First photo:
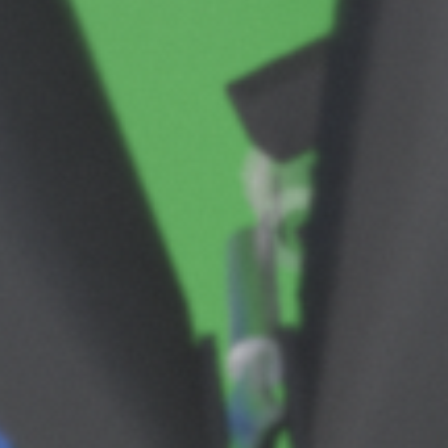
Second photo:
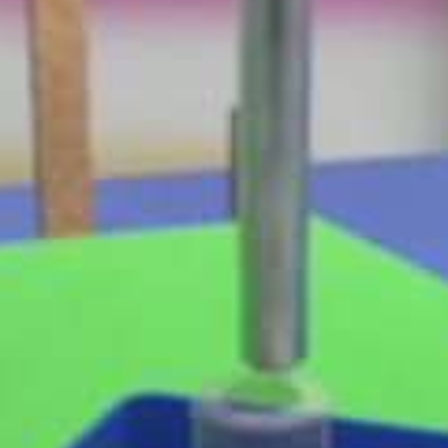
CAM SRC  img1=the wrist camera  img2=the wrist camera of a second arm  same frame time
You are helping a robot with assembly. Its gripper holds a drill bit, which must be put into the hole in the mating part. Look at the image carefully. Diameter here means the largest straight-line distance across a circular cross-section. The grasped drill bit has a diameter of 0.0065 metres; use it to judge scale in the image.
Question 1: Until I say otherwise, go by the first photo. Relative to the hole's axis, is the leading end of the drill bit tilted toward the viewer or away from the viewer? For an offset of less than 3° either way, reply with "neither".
neither
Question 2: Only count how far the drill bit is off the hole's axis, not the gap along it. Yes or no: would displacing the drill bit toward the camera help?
Yes
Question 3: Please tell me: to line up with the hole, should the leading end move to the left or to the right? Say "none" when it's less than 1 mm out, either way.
right
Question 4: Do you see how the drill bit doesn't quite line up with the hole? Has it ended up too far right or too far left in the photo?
It's ended up too far left.
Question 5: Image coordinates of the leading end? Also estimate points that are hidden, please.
(250,245)
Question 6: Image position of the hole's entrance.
(303,231)
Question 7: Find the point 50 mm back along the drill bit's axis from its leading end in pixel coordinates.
(261,431)
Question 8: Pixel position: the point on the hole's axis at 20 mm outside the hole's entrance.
(312,291)
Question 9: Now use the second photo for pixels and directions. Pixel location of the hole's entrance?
(261,395)
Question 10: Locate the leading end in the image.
(273,361)
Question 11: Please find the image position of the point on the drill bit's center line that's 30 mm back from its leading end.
(274,41)
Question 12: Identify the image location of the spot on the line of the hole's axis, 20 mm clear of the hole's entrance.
(261,174)
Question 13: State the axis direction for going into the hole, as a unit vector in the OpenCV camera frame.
[0.00, 0.96, 0.27]
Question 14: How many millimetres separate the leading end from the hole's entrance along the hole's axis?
0.2 mm
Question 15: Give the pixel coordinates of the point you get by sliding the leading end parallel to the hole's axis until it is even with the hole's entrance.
(273,362)
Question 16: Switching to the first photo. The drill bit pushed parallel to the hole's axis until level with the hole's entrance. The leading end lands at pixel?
(250,245)
